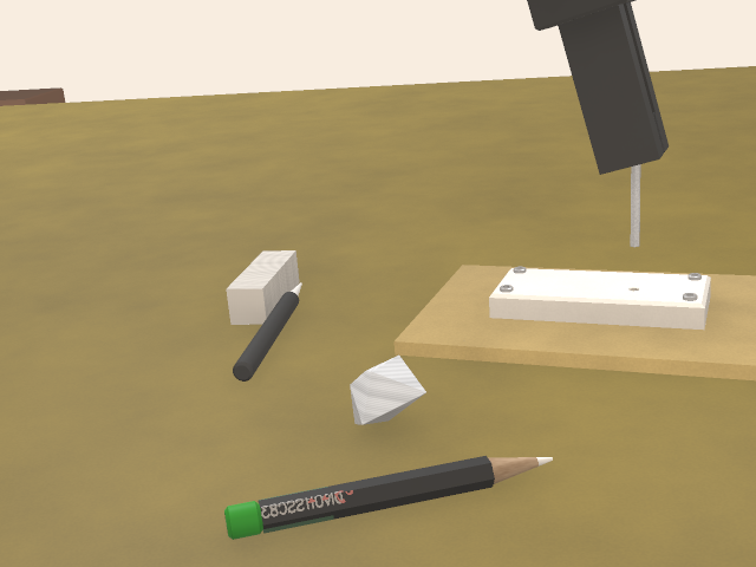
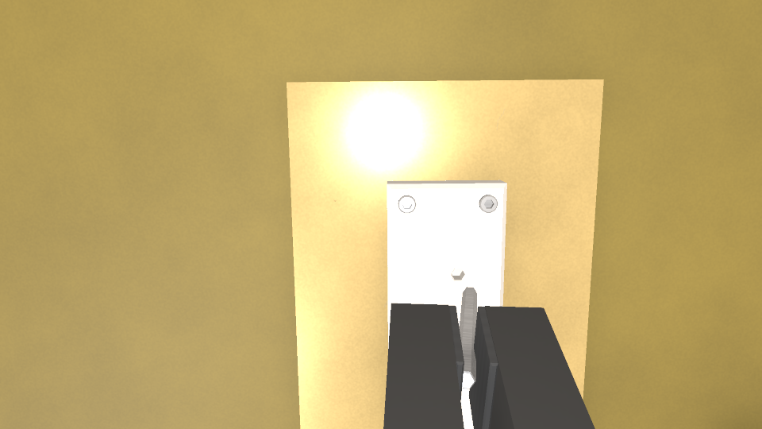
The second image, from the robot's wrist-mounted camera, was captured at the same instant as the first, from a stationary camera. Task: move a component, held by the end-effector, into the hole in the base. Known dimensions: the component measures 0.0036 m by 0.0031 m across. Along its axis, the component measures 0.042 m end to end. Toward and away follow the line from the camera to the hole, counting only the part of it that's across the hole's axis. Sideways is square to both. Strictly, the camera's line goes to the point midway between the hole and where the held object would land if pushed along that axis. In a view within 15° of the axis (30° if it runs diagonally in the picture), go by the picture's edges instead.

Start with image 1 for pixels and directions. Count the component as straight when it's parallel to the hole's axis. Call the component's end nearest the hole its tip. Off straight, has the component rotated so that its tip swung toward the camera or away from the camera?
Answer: Toward the camera
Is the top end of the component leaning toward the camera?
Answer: No
